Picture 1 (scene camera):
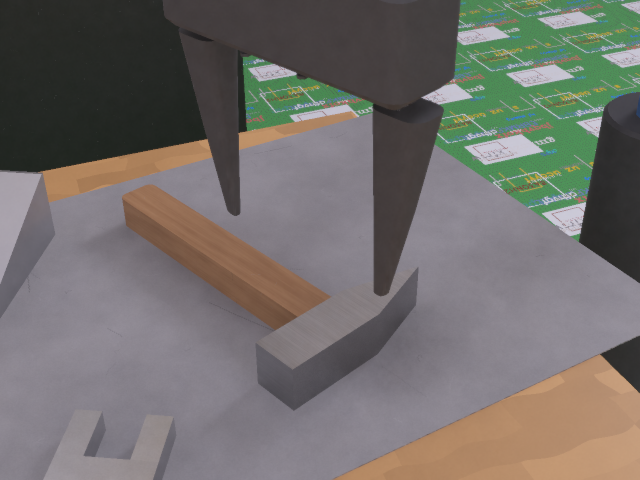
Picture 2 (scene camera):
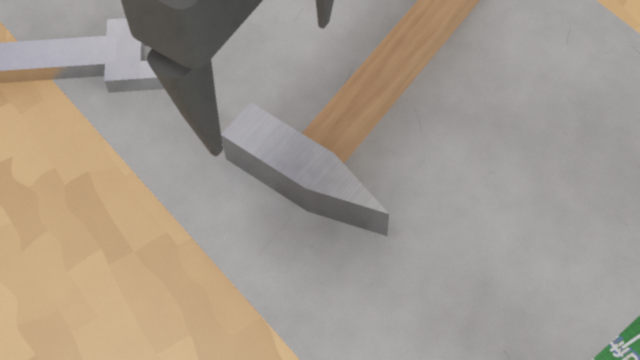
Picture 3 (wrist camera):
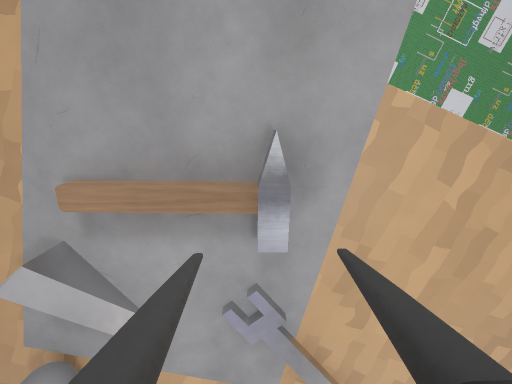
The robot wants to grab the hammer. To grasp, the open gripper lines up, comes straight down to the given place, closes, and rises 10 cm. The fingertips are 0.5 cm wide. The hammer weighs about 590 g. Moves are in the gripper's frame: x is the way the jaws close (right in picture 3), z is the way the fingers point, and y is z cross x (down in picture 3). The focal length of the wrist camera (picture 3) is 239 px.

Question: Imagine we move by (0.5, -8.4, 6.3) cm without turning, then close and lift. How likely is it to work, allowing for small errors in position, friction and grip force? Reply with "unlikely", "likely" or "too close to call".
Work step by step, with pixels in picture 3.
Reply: Open fingertips: (214, 130) and (323, 126)
Their height above the table: 1.4 cm
Way in: clear.
The fingers overlap it by 1.3 cm from their tips.
They only catch its edge, so the first finger pushes it aside.
Answer: unlikely

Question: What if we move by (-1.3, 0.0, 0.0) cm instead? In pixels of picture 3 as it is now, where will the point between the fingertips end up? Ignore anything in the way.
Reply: (251, 253)

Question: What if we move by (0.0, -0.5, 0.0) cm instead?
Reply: (269, 246)

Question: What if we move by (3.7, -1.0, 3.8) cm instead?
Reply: (310, 218)

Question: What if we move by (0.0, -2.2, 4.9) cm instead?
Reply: (266, 201)
